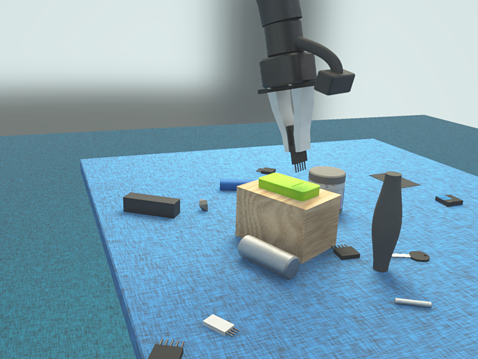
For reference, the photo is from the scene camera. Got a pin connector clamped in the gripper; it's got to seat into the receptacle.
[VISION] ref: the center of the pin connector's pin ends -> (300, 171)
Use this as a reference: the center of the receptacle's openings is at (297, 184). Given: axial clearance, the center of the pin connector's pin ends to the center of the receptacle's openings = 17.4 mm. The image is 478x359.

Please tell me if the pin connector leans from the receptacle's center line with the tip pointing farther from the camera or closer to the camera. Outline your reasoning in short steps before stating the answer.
If it were straight, the pin connector would be seen about 73° from end-on
It's seen about 81° from end-on
Its back end leans 81 - 73 = 8° farther from the camera, so its tip points closer to the camera
Answer: Closer

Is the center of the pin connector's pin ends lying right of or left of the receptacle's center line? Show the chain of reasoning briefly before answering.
Tip at (300, 171), receptacle at (297, 184)
Gap along the axis ≈ 17.4 mm
Pushed straight in, it lands at (299, 183)
Its miss has a component of 2.0 px right
Scale that way ≈ 0.77 px/mm
Offset = 2.0 / 0.77 = 2.6 mm
Answer: Right

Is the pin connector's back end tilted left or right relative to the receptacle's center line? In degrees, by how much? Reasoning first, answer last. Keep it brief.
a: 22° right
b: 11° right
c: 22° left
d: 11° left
Tip at (300, 171)
20 mm back along its center line: (299, 156)
If it were straight, that would be at (301, 156)
The difference has a component of 3.0 px left
At about 0.78 px/mm, that's 3.0 / 0.78 = 3.8 mm
Its back end leans asin(3.8 / 20) = 11° that way, so its tip points right
Answer: d

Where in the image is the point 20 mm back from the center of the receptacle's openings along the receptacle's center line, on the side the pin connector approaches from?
(298, 169)
